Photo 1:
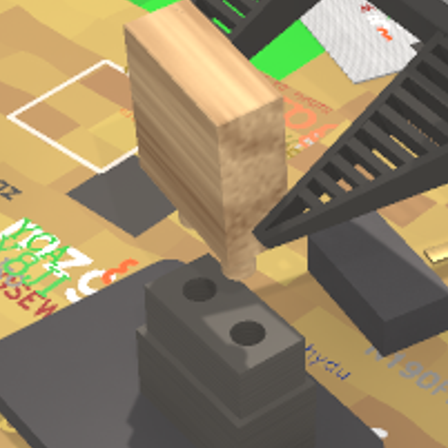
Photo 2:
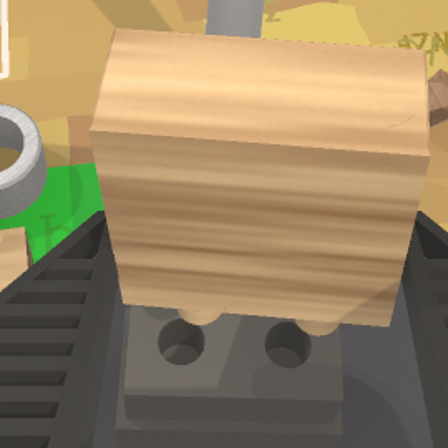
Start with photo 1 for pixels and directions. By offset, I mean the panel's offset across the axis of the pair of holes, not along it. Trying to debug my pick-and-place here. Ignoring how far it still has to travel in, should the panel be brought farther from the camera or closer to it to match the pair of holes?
Closer

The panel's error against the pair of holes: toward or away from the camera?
Away

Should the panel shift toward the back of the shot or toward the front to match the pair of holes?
Toward the front

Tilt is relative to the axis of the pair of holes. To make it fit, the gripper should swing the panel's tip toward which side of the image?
Left

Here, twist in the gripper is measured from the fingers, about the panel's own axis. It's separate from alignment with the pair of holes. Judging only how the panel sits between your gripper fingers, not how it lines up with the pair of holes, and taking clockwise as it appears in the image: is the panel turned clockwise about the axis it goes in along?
Yes

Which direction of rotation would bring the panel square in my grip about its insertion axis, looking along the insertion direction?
Counterclockwise

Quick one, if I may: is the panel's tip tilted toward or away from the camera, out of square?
Away

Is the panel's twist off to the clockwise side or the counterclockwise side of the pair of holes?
clockwise

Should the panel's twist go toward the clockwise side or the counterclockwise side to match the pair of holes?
counterclockwise

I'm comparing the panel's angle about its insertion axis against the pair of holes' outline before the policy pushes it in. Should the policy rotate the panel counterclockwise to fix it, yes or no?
Yes.

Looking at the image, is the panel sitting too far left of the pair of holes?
Yes

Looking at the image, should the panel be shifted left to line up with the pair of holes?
No

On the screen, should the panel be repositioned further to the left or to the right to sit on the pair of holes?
It should be repositioned further to the right.
